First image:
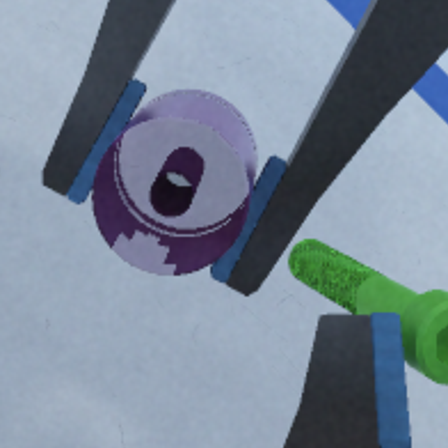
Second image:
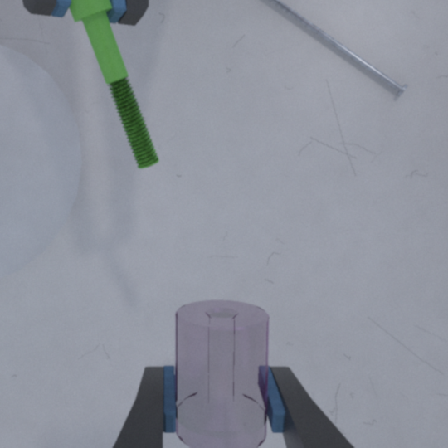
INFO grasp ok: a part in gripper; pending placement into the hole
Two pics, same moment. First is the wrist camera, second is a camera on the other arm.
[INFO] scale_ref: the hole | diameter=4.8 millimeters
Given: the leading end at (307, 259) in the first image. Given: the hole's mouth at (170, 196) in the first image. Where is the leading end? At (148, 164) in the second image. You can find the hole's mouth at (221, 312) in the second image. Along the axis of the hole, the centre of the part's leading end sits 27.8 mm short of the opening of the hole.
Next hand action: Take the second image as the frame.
Tilt the part's rear end 19° right and 13° away from the camera, pivoting on its leading end. Shift the part 13 mm right and 8 mm away from the camera. Then guide it straight in.
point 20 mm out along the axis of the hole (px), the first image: (150, 240)
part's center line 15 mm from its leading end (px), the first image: (377, 299)
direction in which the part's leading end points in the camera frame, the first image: [-0.40, 0.04, 0.91]
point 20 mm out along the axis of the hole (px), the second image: (223, 206)
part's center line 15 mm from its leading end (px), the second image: (116, 78)
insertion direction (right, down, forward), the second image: [0.00, 0.99, 0.10]
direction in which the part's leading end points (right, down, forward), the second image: [0.33, 0.90, 0.29]
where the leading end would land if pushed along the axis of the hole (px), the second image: (149, 325)
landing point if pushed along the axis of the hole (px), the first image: (308, 195)
